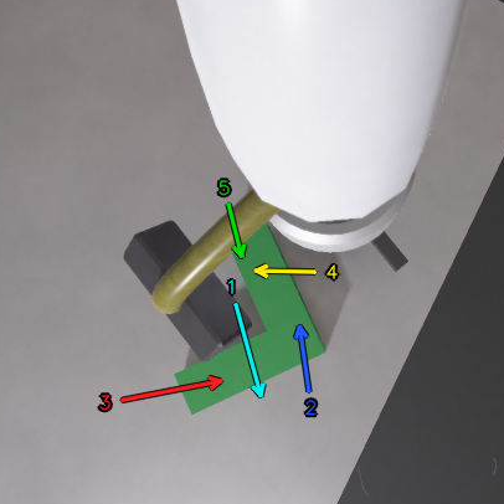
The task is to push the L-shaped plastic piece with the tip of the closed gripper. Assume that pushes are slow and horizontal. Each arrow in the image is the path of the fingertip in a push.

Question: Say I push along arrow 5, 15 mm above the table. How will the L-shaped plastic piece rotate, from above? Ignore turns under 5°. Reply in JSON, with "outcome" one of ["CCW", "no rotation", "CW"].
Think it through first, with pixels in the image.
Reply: The push goes from [228, 204] to [241, 256].
In the image, it goes mostly down.
The center of mass is at [259, 326].
The push's line passes through the center of mass.
Pushing down, through the center of mass, slides it with almost no turn.
Answer: {"outcome": "no rotation"}
